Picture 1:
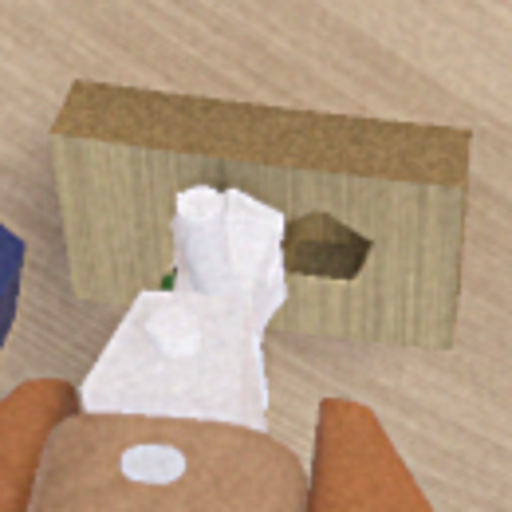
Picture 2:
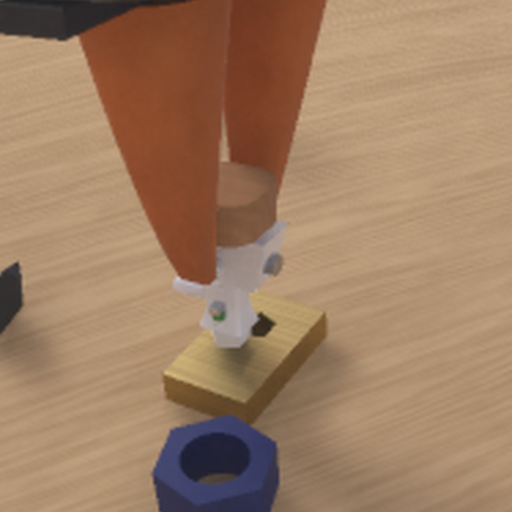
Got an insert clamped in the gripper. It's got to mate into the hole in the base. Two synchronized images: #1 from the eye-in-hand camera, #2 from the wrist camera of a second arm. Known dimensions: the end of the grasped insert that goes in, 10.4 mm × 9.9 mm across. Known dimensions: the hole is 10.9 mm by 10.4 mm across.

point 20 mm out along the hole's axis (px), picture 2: [251, 263]
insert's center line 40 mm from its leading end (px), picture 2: [224, 204]
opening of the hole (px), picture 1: [321, 249]
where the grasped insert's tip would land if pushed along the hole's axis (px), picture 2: [230, 340]
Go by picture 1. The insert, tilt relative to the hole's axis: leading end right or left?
left
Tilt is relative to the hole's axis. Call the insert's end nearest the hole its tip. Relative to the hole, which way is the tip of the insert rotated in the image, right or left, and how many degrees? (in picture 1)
Left, 4 degrees
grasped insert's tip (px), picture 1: [237, 223]
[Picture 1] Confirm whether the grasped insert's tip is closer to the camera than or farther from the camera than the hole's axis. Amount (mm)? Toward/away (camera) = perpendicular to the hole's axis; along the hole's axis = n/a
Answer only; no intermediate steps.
closer, 0.9 mm
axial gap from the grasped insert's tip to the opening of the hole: 0.5 mm
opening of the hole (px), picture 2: [255, 324]
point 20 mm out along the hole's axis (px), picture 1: [285, 395]
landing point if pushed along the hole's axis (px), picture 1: [238, 220]
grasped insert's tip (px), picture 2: [230, 338]
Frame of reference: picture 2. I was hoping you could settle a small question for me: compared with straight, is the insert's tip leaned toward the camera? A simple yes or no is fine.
Yes
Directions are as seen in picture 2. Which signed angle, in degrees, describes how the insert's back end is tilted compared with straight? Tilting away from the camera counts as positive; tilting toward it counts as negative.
+3°
